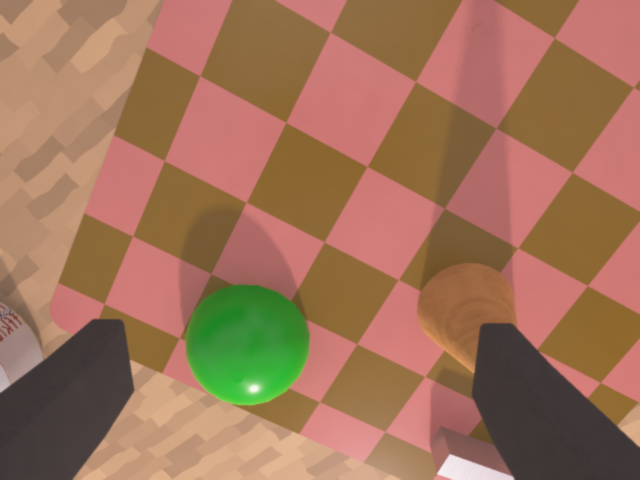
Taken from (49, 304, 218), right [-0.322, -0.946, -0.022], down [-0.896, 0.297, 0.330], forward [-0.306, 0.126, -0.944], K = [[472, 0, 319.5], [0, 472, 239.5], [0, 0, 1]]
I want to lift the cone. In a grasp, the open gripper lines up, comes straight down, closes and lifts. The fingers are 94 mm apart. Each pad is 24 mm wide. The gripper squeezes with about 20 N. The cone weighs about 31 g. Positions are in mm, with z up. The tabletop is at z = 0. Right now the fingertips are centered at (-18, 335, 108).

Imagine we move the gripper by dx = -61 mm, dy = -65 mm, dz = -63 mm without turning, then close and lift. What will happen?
It's held firmly, and lifts cleanly.

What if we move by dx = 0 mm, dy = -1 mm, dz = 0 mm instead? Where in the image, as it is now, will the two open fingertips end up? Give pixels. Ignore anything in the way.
(132, 356) and (478, 360)

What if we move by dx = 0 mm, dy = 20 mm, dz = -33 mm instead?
(116, 319) and (390, 322)

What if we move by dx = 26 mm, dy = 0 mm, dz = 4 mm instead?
(75, 281) and (457, 284)
